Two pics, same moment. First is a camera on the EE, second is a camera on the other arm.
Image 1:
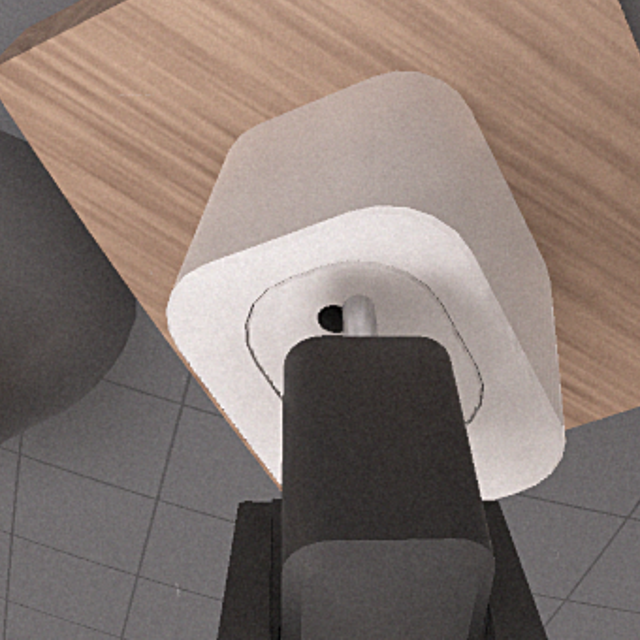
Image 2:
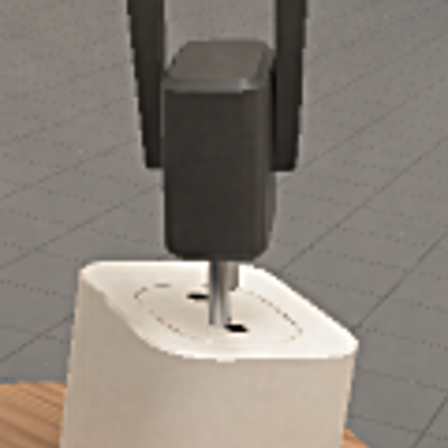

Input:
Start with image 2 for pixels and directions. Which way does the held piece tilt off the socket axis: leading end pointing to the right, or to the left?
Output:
right
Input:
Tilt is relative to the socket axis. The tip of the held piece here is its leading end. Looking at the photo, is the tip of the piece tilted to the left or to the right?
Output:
To the right.
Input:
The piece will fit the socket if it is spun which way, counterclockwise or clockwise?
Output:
counterclockwise
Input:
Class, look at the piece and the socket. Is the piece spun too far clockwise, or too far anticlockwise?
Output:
clockwise
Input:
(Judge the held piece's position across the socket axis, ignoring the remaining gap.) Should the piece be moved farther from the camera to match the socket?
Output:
Yes
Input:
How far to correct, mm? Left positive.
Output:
1 mm
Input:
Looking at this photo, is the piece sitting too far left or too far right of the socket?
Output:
It's sitting too far right.
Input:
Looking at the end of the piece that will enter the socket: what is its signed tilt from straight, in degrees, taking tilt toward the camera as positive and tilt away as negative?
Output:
-5°
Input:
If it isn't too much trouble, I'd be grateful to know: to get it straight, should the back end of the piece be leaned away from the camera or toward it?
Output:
Away
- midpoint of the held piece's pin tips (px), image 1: (354, 362)
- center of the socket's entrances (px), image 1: (365, 366)
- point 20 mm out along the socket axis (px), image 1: (351, 469)
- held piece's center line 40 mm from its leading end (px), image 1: (374, 579)
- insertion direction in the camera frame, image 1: [0.12, -0.45, 0.89]
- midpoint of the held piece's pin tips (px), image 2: (224, 305)
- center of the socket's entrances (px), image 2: (216, 312)
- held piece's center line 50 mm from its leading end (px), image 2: (219, 67)
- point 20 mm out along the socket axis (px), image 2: (230, 219)
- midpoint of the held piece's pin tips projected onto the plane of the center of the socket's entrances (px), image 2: (222, 317)
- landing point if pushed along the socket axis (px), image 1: (356, 350)
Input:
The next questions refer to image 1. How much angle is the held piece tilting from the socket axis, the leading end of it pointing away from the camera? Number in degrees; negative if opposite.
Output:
6
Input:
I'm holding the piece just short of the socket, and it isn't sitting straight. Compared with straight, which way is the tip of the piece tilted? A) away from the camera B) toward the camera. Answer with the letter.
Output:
A
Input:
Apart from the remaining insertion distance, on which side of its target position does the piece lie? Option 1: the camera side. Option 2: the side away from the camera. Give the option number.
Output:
1
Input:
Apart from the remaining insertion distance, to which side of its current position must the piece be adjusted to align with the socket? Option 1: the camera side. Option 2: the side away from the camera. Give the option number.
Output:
2
